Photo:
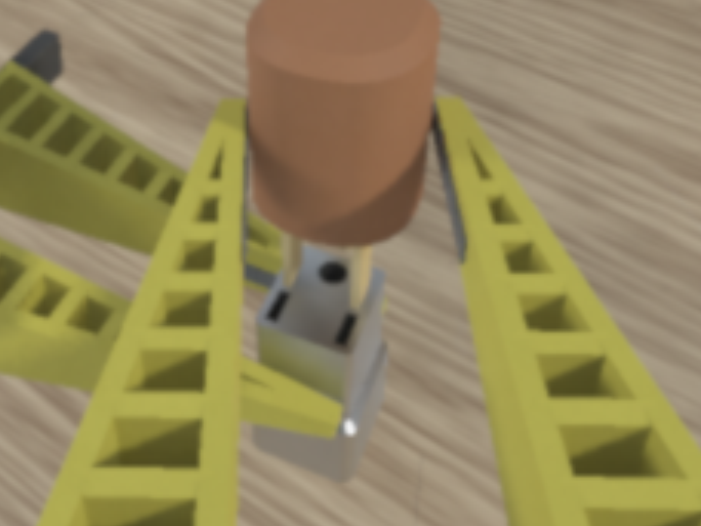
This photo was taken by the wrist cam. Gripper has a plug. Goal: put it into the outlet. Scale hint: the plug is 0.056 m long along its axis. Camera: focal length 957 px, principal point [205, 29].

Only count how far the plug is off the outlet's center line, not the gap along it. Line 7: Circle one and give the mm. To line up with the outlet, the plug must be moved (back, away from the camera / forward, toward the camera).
Forward, toward the camera, 6.3 mm
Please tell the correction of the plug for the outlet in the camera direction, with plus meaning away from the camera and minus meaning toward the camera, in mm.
-6.3 mm
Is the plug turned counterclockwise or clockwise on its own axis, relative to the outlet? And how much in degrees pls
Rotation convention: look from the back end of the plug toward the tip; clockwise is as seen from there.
counterclockwise, 1°
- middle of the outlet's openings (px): [321, 296]
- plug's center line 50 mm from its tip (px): [342, 42]
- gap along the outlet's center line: 1.1 mm
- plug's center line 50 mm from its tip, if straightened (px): [342, 42]
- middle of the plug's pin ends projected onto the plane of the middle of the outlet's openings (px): [334, 269]
